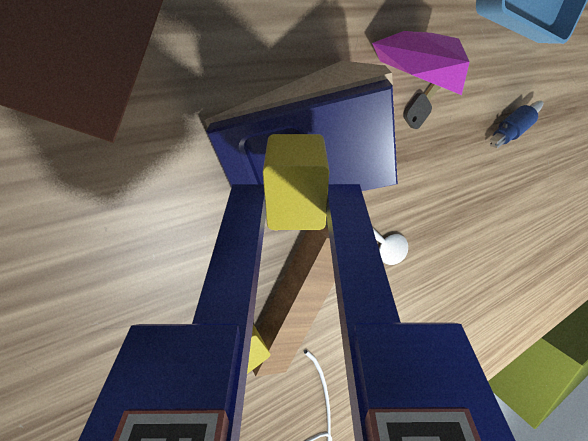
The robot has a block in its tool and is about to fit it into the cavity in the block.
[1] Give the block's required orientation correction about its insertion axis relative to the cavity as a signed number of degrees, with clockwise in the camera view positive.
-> -14°

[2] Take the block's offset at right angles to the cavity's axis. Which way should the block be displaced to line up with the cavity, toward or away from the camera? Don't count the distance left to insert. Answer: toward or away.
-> away

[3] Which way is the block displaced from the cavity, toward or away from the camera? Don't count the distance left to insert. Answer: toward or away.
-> toward

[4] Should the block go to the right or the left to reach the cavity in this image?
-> The left
